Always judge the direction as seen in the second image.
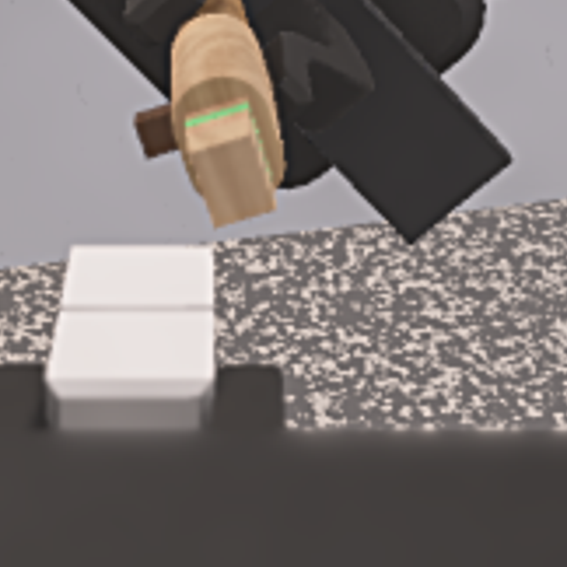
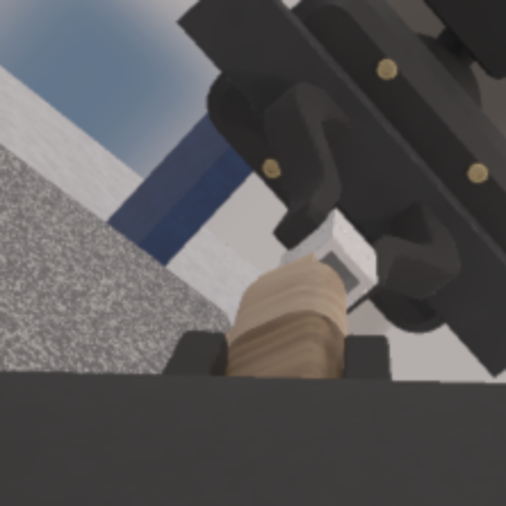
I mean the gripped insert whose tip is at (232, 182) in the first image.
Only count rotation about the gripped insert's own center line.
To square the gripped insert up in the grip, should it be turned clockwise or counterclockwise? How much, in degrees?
25° clockwise
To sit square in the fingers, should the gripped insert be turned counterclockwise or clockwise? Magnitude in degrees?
25° clockwise
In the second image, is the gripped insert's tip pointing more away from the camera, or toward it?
Away
